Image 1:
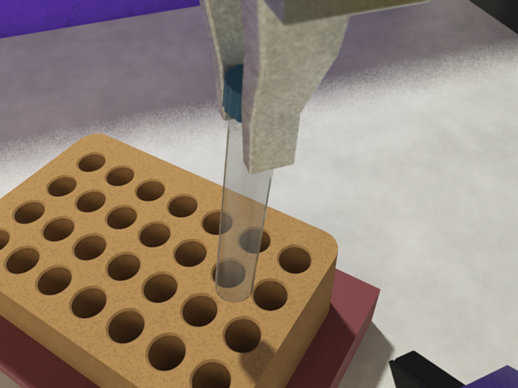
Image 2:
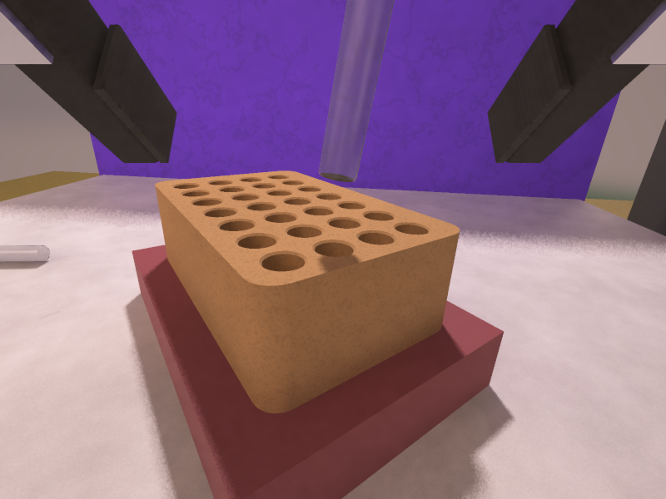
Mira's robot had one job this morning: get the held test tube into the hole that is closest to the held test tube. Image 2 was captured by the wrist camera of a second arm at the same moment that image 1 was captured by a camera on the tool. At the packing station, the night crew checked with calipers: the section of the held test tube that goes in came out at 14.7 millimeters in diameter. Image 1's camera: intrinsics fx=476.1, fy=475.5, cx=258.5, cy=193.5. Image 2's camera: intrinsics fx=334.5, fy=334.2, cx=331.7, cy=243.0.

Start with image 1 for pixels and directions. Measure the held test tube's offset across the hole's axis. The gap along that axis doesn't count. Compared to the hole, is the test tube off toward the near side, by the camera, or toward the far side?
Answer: Toward the far side, 6.0 mm.
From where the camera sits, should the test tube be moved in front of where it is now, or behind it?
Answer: in front
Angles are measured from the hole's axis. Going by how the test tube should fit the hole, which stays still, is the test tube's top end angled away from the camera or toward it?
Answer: The top end is angled 1.9 degrees away from the camera.
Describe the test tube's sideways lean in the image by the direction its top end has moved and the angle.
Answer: Right, 8.3°
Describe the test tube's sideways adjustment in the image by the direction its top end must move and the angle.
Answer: Left, 8.3°
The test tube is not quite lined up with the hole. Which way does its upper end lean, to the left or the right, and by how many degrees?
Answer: To the right, 8.3°
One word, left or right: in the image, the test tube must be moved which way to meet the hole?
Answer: right
